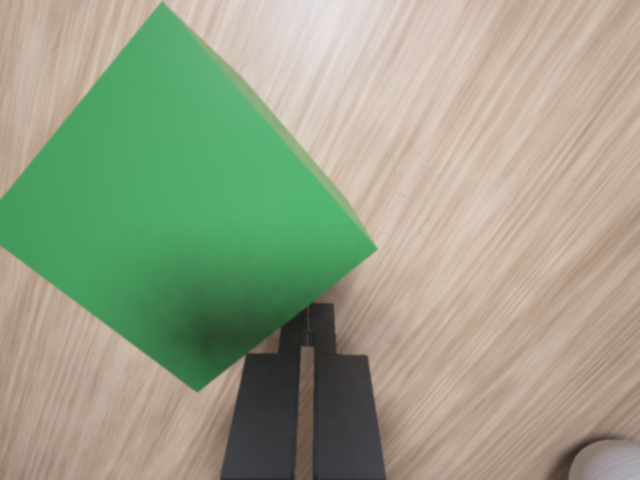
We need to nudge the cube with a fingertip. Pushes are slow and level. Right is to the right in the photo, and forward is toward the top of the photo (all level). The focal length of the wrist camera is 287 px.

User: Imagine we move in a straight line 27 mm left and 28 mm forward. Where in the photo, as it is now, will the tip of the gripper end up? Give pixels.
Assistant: [243, 251]

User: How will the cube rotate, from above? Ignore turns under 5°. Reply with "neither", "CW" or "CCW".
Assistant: CW
